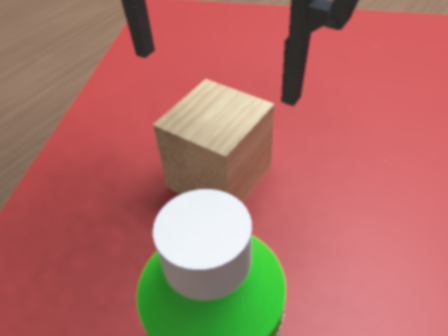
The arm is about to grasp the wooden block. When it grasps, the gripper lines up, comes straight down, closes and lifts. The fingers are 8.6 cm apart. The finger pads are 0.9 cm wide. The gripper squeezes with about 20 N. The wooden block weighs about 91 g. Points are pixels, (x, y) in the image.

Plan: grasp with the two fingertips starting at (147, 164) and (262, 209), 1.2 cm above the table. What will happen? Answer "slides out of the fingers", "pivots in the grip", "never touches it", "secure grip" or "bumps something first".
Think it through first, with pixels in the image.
Way in: clear.
The fingers overlap it by 4.3 cm from their tips.
Width at the pads: 5.1 cm
Once gripped, the pads press on it head-on.
Weight: about 91 g
Center of mass: (217, 147), 2.4 cm horizontally from the middle of where it's gripped
The pads can hold that.
Answer: secure grip
